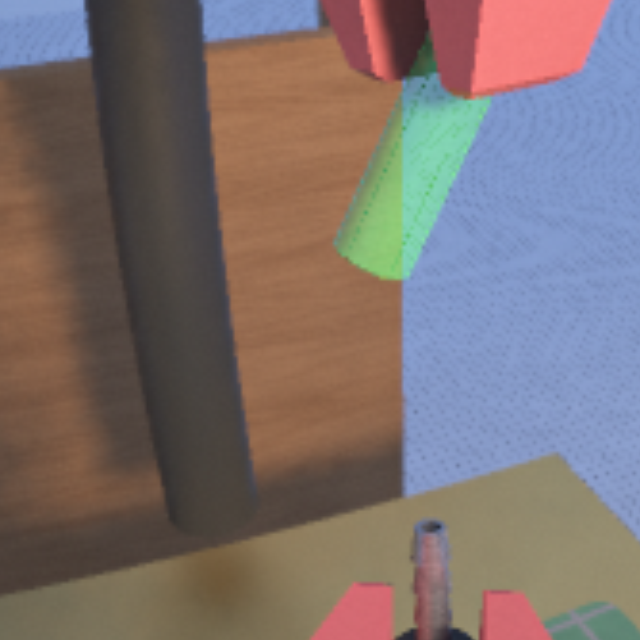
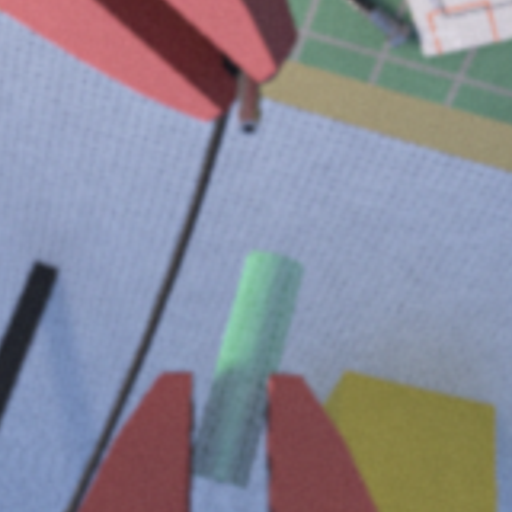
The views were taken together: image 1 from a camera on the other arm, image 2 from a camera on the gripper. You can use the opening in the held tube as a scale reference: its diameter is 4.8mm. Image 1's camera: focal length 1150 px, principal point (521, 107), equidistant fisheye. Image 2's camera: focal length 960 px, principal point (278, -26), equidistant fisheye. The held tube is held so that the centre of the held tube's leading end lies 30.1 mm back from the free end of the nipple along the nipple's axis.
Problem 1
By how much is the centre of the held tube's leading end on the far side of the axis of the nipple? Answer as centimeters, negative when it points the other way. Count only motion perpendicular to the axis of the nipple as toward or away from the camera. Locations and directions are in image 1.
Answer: 0.13

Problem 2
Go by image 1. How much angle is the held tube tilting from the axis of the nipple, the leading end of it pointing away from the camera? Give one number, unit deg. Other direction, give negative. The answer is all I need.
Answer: -1

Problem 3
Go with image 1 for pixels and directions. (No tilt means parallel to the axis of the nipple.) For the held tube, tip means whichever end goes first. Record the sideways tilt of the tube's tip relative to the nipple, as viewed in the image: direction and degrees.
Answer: Left, 25°

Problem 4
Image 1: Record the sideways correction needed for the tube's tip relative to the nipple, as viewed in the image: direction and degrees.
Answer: Right, 25°

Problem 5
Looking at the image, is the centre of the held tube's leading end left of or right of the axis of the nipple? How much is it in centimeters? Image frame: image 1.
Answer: left, 0.53 cm

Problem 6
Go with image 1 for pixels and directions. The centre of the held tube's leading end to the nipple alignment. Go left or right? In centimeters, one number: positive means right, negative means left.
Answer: 0.53
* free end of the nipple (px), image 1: (430, 527)
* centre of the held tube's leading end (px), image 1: (370, 261)
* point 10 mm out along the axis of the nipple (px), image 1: (427, 446)
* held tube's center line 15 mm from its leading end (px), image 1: (432, 125)
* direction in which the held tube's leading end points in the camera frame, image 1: [-0.42, 0.90, 0.12]
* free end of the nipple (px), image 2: (249, 128)
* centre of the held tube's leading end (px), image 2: (276, 260)
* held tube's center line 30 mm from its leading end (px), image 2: (221, 462)
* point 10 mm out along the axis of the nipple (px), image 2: (248, 172)
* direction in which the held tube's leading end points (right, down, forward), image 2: [0.24, -0.81, 0.54]
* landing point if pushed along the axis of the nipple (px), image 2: (274, 114)
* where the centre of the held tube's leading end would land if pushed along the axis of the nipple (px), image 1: (380, 522)

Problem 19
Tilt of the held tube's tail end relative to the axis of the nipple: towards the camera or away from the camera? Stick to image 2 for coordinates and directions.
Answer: away
